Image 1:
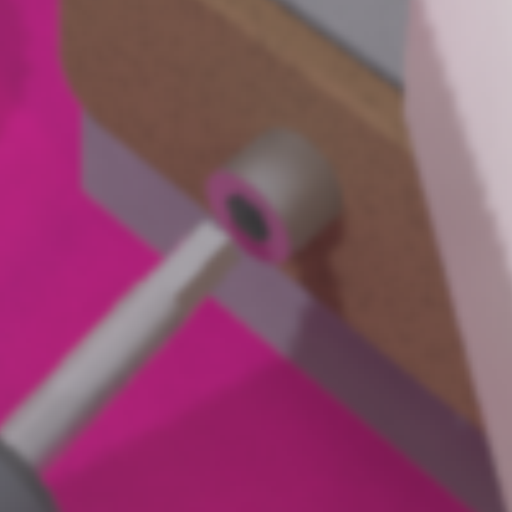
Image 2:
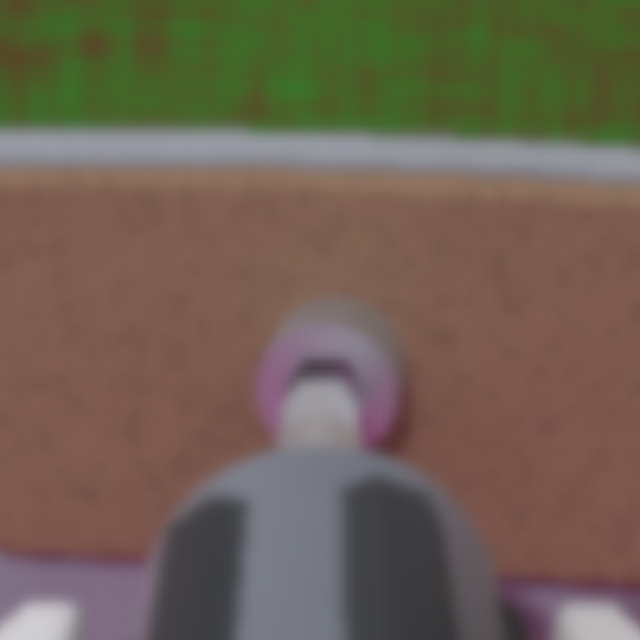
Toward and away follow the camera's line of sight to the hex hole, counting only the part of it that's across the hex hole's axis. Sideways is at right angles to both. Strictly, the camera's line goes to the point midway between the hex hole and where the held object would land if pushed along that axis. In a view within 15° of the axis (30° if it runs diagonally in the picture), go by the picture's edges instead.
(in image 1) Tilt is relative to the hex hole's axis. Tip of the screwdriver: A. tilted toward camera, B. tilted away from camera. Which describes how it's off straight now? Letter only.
B
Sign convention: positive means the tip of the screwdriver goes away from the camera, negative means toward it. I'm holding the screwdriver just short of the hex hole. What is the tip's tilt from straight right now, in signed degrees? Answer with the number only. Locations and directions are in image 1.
2
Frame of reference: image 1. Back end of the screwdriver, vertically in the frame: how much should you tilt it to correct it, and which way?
6°, up
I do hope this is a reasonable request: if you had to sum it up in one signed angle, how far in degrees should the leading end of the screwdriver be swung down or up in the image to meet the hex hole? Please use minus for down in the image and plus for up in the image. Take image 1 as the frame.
-6°
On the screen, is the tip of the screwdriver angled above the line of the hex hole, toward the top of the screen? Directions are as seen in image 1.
Yes
